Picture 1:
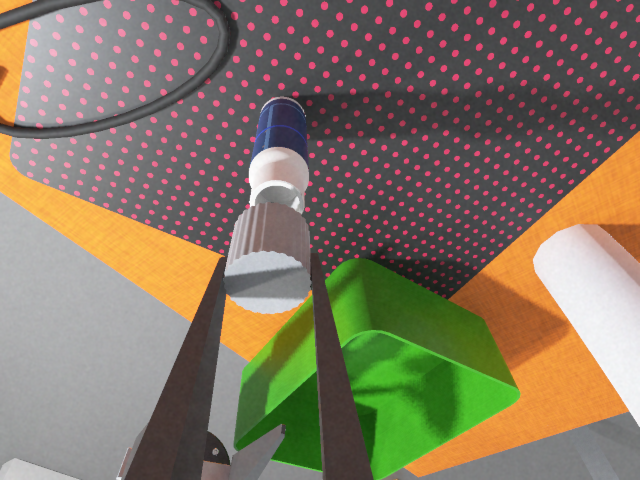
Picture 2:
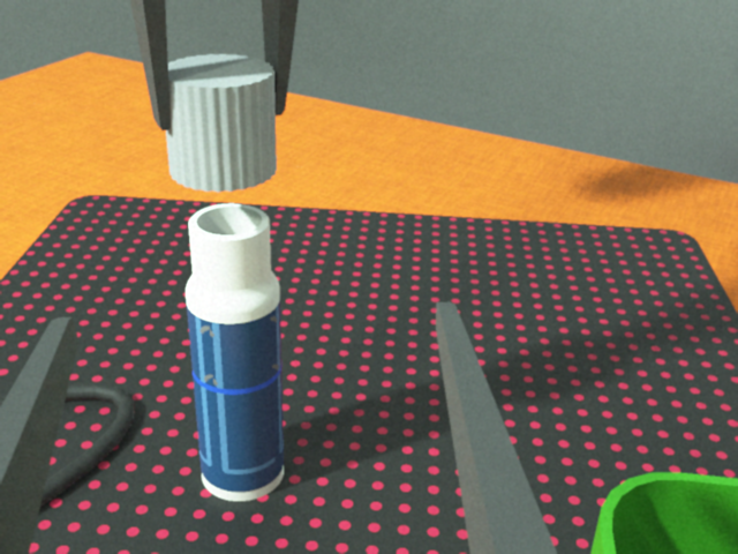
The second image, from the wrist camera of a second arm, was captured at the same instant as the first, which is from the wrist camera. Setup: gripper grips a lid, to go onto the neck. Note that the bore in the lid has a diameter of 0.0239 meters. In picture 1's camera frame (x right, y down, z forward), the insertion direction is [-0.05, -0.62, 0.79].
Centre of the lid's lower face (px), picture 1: (272, 233)
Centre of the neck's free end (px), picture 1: (277, 204)
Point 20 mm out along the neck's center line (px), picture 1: (275, 233)
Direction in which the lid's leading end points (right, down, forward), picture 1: [-0.05, -0.61, 0.79]
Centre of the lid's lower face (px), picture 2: (223, 169)
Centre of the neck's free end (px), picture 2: (229, 220)
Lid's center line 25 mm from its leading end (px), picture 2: (218, 82)
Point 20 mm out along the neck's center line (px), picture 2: (225, 156)
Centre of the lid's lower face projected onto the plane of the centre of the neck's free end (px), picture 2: (226, 224)
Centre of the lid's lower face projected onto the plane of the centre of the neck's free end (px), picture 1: (273, 209)
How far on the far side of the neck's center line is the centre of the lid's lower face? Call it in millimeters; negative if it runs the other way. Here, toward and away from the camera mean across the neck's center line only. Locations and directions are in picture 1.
+2.5
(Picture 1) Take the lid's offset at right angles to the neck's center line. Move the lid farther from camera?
No
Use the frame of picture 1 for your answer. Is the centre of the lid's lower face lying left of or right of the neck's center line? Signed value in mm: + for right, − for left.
-1.3
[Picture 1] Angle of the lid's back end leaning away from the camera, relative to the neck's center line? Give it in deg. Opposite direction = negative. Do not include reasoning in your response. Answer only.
0.0
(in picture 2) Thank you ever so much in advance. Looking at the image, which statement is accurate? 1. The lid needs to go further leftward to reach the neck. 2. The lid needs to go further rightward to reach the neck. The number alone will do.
2
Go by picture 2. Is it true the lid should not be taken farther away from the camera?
No
